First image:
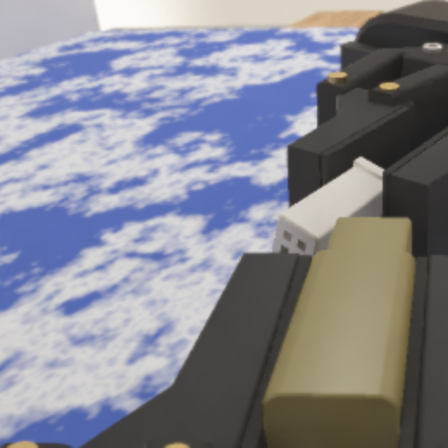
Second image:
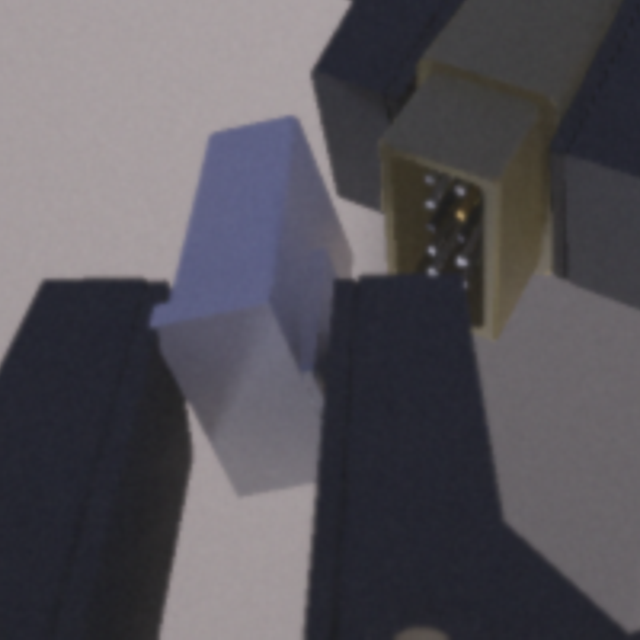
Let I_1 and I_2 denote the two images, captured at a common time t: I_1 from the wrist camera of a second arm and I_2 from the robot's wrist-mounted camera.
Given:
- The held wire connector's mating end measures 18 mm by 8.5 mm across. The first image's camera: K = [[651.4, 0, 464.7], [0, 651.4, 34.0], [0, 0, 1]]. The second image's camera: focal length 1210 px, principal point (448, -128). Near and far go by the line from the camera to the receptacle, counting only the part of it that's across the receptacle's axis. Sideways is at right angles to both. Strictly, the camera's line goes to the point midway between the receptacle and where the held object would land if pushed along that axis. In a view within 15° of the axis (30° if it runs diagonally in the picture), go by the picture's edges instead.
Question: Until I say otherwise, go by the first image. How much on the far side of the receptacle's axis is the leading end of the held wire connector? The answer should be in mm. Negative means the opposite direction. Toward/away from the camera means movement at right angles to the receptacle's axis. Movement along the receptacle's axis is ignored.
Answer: +5.8
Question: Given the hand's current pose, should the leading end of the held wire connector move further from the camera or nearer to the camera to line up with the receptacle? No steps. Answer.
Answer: nearer
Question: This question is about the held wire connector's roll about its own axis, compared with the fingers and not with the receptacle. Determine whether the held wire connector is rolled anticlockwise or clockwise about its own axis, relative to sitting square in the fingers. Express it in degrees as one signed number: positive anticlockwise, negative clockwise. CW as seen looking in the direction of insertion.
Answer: +14.6
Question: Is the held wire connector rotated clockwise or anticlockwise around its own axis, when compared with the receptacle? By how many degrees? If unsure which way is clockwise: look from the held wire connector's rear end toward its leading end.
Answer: anticlockwise, 14.6°
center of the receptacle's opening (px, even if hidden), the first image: (376, 272)
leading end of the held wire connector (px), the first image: (288, 269)
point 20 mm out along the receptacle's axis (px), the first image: (390, 201)
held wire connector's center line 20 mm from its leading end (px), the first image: (361, 214)
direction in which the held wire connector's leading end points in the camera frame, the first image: [-0.46, 0.21, -0.86]
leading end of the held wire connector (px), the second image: (283, 196)
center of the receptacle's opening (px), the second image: (438, 245)
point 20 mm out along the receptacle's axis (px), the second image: (321, 431)
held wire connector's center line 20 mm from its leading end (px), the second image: (256, 378)
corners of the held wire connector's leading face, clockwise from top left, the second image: (205, 131), (297, 111), (355, 257), (270, 275)
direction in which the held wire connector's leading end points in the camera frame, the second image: [-0.02, -0.46, 0.89]
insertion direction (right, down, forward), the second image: [0.44, -0.47, 0.76]
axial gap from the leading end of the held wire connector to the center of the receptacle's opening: 2.3 mm
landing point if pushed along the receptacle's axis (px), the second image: (297, 179)
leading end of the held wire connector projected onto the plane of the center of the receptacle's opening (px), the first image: (284, 279)
